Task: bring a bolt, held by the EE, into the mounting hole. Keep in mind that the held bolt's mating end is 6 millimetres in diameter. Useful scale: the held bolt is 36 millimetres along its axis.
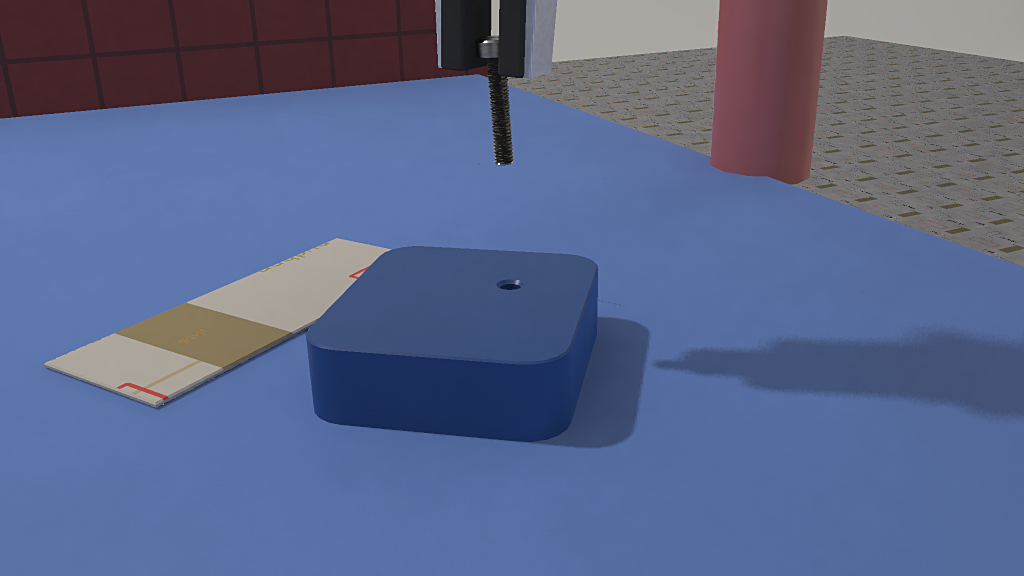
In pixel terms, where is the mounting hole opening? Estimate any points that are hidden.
[510, 284]
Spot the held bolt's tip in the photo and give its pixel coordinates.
[504, 163]
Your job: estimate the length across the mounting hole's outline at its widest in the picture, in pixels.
21
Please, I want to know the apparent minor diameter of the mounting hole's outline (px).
8
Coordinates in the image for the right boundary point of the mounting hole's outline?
[520, 284]
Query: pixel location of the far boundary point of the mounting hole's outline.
[510, 280]
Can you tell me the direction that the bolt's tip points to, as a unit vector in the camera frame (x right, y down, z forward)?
[0.07, 0.92, 0.38]
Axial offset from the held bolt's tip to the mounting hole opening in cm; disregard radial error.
4.03 cm
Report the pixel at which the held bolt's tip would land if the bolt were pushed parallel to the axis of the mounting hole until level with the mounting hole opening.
[506, 289]
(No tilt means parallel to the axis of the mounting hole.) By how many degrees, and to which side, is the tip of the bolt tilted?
3° to the right
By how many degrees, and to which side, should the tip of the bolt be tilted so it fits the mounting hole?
3° to the left
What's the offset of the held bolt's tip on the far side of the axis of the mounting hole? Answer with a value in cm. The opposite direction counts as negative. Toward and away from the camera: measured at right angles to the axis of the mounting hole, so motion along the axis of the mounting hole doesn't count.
-0.38
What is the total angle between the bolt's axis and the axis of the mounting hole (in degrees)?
3
